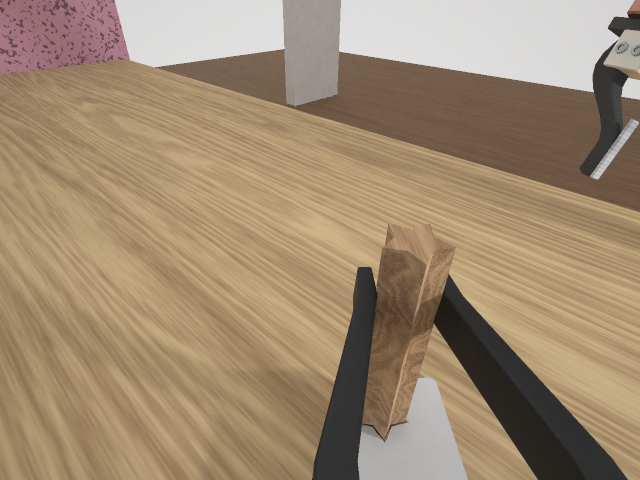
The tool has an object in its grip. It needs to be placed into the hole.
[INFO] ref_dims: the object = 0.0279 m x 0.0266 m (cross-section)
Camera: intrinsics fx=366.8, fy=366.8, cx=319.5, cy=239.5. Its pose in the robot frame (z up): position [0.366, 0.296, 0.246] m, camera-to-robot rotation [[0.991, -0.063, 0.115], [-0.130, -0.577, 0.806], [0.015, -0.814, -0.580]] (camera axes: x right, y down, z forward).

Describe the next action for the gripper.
It's lined up and straight, so slide it straight in.
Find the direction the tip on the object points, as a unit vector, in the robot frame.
[0.00, 0.00, -1.00]
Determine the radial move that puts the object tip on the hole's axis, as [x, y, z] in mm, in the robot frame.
[0.1, 0.0, 0.0]
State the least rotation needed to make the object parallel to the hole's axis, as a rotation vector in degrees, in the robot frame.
[0, 0, 0]
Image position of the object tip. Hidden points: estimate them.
[379, 413]
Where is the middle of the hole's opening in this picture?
[379, 414]
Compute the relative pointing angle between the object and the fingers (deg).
90°
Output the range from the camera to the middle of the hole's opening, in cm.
23.7 cm
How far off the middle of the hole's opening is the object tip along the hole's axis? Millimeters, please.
0.4 mm
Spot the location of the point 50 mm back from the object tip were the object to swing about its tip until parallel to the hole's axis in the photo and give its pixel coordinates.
[390, 359]
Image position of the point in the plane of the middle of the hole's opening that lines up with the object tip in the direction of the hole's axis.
[379, 414]
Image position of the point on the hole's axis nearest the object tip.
[379, 413]
